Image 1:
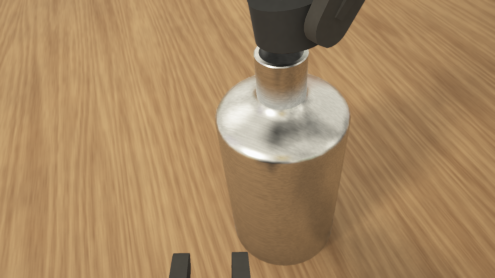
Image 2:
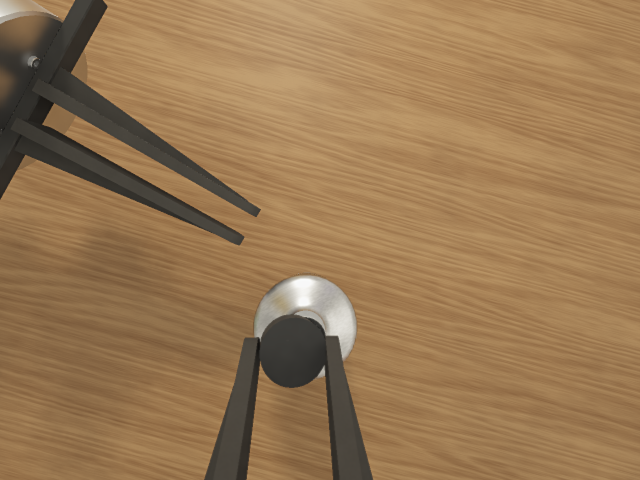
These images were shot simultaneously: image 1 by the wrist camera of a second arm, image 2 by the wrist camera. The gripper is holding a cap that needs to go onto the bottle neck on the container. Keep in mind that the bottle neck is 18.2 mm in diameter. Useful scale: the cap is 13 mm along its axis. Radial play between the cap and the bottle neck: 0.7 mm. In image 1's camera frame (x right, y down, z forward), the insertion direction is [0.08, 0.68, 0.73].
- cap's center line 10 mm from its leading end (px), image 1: (288, 3)
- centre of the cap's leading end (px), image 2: (290, 345)
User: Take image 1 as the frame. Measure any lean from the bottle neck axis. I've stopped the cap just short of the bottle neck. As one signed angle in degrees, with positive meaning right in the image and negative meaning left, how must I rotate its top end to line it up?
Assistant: 7.1°
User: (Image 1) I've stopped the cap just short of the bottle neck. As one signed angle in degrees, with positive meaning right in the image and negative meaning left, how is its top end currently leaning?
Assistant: -7.1°
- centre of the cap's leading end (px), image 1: (292, 34)
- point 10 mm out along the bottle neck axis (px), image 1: (280, 23)
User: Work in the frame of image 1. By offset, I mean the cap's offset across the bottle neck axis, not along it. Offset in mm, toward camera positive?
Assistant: 4 mm
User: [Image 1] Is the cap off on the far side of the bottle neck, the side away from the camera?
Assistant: No
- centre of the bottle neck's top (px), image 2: (304, 338)
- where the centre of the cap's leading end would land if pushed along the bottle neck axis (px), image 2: (291, 340)
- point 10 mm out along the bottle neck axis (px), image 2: (304, 344)
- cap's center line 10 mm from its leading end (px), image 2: (293, 350)
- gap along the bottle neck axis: 8 mm
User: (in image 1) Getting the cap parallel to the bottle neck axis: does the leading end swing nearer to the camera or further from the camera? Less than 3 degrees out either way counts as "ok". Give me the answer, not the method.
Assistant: further
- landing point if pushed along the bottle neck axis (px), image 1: (291, 57)
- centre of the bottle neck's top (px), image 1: (280, 51)
